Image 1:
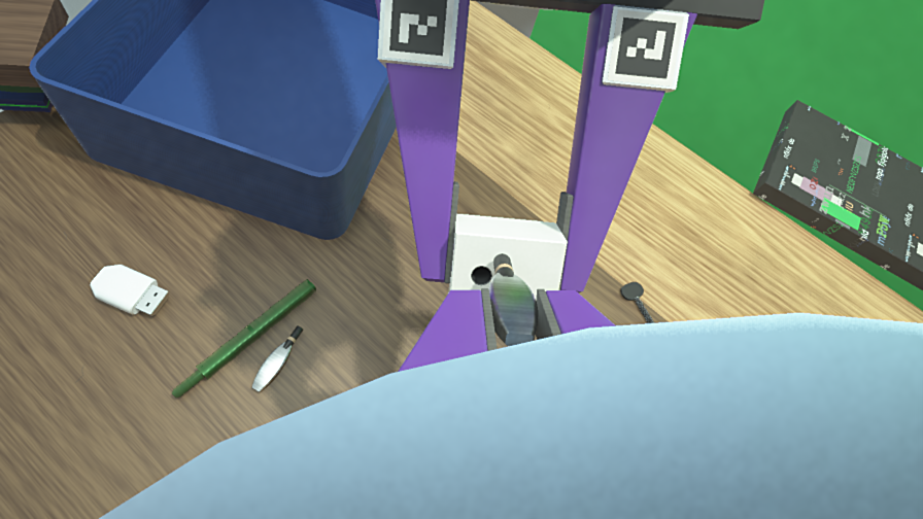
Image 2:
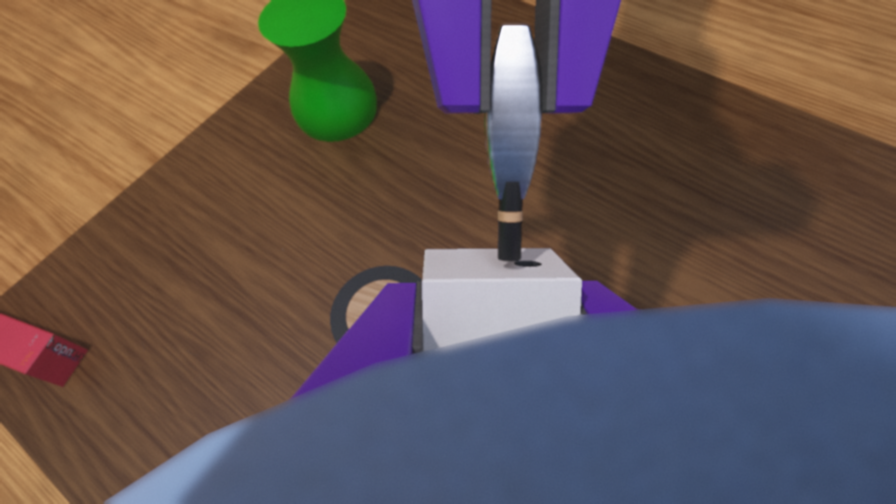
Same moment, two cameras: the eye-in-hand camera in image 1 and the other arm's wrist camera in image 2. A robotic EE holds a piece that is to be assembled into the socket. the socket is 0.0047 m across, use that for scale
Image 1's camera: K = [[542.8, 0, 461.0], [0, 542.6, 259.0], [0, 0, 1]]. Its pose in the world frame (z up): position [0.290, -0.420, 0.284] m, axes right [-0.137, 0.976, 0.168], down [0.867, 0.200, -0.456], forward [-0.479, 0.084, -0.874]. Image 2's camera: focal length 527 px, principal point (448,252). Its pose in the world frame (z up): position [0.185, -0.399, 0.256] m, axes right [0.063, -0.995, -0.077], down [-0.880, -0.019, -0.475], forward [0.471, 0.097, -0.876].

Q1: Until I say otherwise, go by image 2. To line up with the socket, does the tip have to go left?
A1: no

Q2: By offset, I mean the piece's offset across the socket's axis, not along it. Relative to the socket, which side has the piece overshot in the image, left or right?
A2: Left

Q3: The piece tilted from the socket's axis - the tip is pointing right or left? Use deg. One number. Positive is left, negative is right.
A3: 0

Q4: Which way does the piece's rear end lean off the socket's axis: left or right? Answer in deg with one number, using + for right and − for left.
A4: 0

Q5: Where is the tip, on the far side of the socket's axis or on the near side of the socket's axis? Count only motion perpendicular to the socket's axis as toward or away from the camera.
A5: near side

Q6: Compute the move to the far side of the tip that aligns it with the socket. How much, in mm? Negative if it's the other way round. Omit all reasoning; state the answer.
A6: 5
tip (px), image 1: (501,261)
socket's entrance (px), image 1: (481,275)
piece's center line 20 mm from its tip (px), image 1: (509,297)
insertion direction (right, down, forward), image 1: [-0.01, -0.35, 0.94]
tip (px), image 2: (509,259)
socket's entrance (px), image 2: (527,263)
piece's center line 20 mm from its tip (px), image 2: (512,142)
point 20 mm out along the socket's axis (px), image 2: (531,153)
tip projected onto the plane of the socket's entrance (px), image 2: (509,270)
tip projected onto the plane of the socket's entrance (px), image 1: (501,258)
